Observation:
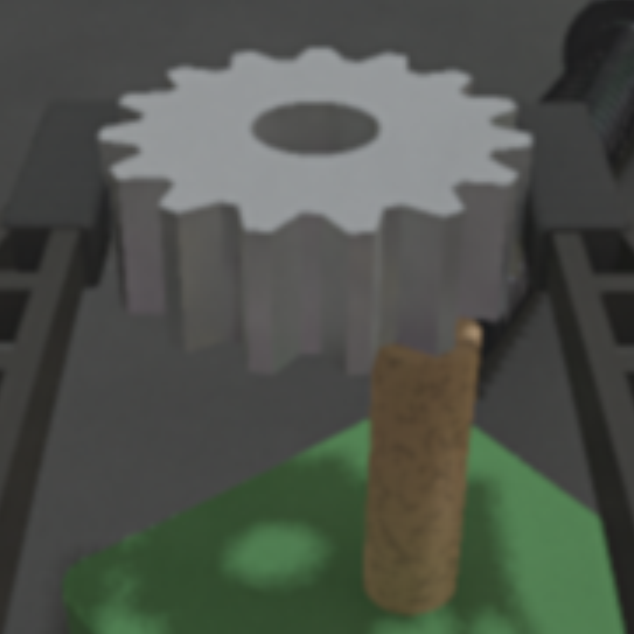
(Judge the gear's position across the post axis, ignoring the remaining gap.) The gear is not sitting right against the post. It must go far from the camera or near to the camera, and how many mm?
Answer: Far from the camera, by 4.9 mm.
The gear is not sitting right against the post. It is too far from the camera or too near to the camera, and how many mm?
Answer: Too near to the camera, by 4.9 mm.
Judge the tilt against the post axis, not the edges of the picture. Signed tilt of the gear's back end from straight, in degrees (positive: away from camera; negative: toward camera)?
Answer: +2°
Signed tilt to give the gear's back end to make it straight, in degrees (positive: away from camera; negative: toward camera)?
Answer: -2°
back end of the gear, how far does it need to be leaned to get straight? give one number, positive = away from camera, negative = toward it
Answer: -2°
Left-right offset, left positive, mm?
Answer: 10.8 mm
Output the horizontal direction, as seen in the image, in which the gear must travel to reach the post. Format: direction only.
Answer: right
